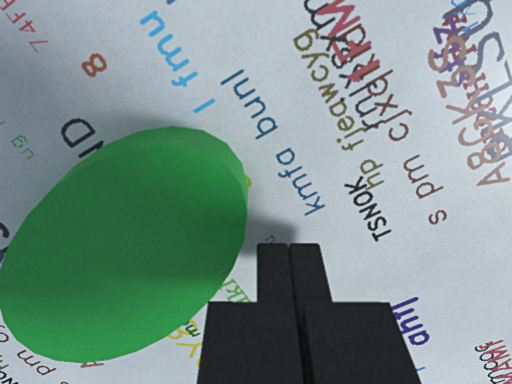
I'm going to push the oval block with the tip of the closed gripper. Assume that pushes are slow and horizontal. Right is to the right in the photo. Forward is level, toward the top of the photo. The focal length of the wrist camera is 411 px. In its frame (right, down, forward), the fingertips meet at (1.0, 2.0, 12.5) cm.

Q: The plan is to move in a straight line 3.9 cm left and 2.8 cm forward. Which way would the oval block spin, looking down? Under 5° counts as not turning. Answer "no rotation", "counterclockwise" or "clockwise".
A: counterclockwise
